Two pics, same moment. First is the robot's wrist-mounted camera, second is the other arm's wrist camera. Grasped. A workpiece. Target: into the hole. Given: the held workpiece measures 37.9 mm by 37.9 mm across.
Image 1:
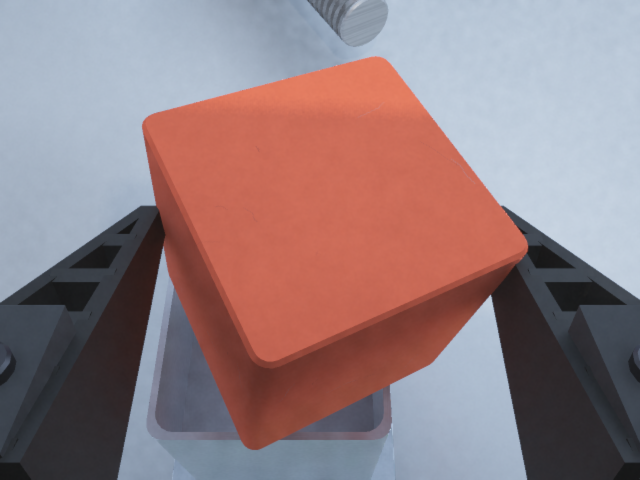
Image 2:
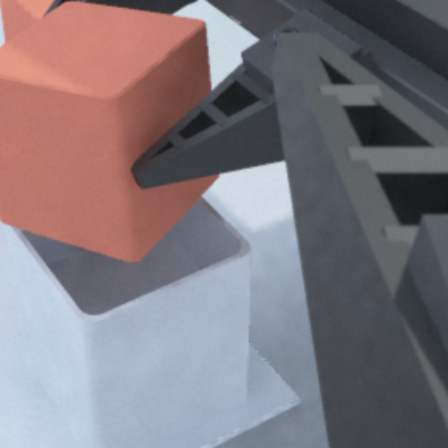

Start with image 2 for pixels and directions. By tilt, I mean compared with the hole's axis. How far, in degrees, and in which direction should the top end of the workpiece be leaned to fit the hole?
4° to the right

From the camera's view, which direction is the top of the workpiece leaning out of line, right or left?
Left

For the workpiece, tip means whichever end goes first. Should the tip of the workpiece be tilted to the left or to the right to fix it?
The tip should be tilted to the left.

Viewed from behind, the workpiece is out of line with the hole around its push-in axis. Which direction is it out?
Counterclockwise

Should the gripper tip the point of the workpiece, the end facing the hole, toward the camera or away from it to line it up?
Away from it

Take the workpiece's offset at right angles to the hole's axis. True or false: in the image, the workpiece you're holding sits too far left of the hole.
True

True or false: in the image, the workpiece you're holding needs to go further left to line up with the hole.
False

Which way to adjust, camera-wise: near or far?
Near.

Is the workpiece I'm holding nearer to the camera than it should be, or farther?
It's farther than it should be.

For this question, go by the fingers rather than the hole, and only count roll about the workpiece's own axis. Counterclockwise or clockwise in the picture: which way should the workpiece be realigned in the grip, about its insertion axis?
clockwise

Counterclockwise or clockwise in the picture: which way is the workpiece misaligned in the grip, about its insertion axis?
counterclockwise

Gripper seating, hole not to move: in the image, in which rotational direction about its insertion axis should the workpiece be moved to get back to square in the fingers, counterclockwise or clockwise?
Clockwise
